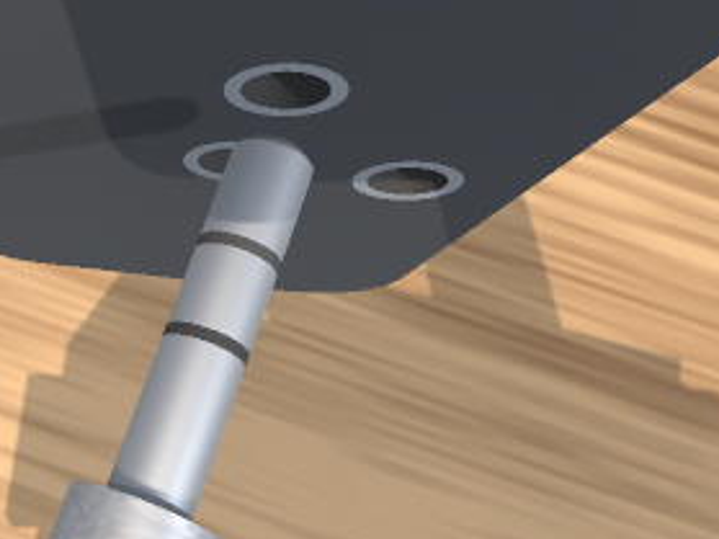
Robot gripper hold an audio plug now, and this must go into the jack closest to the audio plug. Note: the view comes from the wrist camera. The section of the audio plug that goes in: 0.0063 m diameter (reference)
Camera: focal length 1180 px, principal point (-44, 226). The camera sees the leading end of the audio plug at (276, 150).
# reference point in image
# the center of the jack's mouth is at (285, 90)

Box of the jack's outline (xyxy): [240, 71, 331, 108]
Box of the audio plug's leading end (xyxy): [248, 135, 304, 164]

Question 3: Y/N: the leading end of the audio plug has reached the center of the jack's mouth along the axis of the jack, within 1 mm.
No
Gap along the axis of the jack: 5.1 mm
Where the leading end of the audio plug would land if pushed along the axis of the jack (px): (278, 90)
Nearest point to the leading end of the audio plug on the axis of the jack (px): (283, 150)

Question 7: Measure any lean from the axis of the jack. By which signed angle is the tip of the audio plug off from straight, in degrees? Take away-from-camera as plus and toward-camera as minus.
+5°

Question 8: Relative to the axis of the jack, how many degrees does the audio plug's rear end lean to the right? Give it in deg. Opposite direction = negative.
-16

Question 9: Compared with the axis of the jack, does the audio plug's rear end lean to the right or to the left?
Left

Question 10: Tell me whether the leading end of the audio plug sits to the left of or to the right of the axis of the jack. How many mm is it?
0.6 mm left
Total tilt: 17°
